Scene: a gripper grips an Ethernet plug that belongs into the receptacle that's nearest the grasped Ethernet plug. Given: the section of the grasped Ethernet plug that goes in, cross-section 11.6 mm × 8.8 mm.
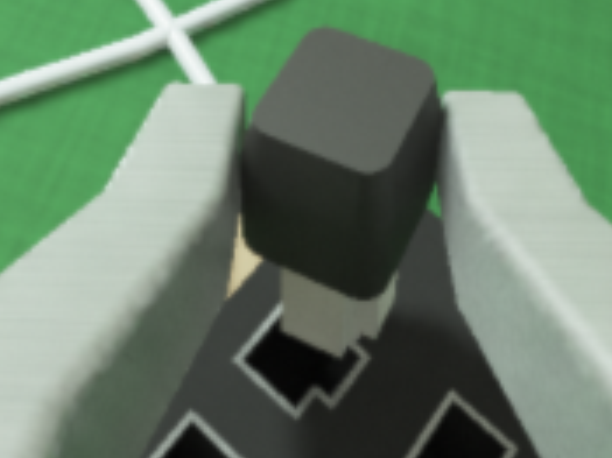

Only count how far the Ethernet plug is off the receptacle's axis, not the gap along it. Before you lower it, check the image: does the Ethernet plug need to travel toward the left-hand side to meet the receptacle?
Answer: Yes
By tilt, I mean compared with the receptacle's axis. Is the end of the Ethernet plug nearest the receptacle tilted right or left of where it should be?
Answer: right
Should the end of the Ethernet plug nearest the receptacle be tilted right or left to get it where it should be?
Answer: left
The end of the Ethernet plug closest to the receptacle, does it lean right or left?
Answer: It leans right.
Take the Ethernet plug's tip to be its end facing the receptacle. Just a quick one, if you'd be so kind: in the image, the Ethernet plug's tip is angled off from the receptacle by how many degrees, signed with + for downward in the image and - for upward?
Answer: +10°
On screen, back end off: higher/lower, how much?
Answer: Higher, 10°
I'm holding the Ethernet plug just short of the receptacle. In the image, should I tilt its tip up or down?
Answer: Up
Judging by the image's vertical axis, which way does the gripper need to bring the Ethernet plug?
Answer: Down
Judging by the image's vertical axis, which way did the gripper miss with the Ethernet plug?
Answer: Up
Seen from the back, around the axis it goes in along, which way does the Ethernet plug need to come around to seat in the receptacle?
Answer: Clockwise
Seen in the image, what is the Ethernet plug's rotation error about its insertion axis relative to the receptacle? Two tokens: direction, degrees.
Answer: anticlockwise 10
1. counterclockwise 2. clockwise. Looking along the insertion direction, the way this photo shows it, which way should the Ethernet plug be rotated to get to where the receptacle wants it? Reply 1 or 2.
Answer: 2
